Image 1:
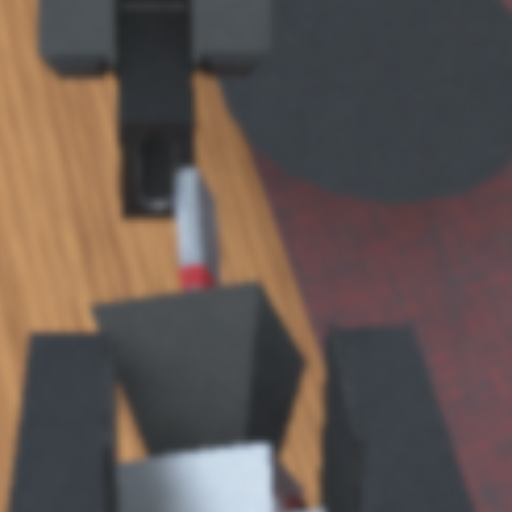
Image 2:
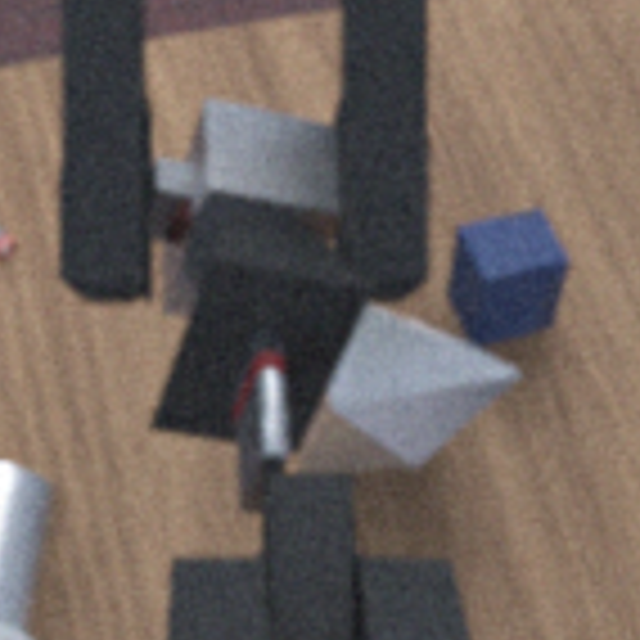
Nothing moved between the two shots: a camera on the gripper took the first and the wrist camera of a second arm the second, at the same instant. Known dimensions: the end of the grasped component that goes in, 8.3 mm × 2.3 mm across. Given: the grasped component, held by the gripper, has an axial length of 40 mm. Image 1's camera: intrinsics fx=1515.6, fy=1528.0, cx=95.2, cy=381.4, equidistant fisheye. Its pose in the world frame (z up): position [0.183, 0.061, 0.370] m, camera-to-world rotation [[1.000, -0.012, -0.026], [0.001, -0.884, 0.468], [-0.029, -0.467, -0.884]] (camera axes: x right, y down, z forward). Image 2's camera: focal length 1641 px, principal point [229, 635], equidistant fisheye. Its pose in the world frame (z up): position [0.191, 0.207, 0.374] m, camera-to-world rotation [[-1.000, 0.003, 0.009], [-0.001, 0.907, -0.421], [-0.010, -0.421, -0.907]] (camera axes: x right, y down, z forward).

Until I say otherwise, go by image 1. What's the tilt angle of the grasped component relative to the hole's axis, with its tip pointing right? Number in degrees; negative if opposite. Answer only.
-1

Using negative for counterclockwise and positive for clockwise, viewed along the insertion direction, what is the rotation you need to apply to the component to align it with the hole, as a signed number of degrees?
+16°

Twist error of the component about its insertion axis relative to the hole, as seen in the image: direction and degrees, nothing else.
counterclockwise 16°

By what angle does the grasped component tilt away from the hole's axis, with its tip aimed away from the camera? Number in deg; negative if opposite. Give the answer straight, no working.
-17

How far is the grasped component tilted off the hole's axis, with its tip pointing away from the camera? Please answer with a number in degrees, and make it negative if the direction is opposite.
-17

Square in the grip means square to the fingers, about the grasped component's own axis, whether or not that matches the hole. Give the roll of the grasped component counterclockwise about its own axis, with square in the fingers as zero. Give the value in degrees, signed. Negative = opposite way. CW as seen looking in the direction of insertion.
16

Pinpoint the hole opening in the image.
[157, 172]

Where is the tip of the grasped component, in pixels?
[195, 187]

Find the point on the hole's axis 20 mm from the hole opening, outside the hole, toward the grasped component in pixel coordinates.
[162, 352]

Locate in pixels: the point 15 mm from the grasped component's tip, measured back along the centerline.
[205, 345]

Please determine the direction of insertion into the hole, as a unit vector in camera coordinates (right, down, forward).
[0.00, -0.82, 0.57]

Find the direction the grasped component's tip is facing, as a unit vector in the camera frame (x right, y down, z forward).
[-0.04, -0.95, 0.31]

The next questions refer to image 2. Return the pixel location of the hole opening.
[305, 505]

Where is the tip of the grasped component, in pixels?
[263, 485]

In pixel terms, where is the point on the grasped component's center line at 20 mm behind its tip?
[254, 314]

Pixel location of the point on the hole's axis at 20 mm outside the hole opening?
[301, 290]

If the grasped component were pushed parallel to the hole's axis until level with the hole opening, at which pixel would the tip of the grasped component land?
[263, 505]

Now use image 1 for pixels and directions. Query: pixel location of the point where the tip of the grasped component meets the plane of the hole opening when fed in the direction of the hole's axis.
[194, 172]

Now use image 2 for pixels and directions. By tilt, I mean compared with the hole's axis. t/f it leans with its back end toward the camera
false
